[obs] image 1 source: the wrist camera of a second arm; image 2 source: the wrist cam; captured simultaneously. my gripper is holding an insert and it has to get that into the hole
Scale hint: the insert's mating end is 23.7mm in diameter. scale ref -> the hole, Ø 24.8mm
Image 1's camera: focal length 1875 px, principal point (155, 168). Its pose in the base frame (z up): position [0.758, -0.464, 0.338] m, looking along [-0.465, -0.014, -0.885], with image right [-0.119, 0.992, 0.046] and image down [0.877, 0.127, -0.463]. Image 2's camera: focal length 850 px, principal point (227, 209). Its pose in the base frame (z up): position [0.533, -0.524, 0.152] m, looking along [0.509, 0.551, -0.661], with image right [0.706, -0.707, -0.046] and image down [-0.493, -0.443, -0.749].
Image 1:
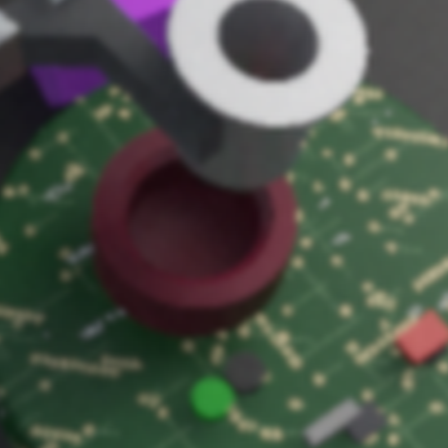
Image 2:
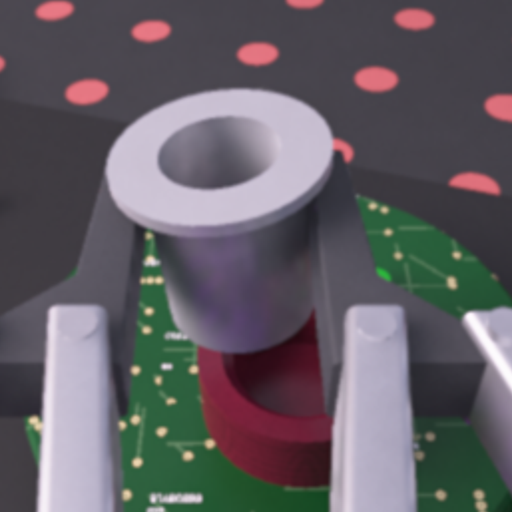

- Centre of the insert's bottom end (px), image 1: (237, 129)
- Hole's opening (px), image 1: (195, 212)
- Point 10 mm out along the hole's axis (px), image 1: (198, 187)
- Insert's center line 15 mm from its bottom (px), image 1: (252, 84)
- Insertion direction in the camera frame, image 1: [-0.05, 0.46, 0.89]
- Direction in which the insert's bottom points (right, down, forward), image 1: [-0.13, 0.48, 0.87]
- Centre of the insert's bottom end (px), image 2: (243, 296)
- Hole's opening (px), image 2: (302, 350)
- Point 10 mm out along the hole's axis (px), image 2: (302, 313)
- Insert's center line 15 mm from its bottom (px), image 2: (231, 227)
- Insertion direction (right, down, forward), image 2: [0.05, 0.75, 0.66]
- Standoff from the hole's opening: 17 mm
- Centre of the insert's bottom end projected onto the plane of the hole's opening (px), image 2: (246, 362)
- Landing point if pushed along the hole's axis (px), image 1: (229, 173)

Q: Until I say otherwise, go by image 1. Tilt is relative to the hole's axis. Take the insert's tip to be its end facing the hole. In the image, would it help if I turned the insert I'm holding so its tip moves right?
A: Yes

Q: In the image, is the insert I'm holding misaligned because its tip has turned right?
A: No

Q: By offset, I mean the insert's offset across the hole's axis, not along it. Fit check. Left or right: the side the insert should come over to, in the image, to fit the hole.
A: Left

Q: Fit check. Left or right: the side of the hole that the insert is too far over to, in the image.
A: Right

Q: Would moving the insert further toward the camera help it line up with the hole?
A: Yes

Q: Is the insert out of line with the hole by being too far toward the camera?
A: No

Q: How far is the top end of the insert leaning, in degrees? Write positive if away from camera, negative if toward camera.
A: +2°

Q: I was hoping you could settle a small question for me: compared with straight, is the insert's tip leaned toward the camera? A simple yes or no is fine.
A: Yes

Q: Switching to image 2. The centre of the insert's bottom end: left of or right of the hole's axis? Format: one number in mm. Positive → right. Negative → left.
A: -10

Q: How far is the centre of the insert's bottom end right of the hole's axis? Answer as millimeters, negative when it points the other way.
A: -10
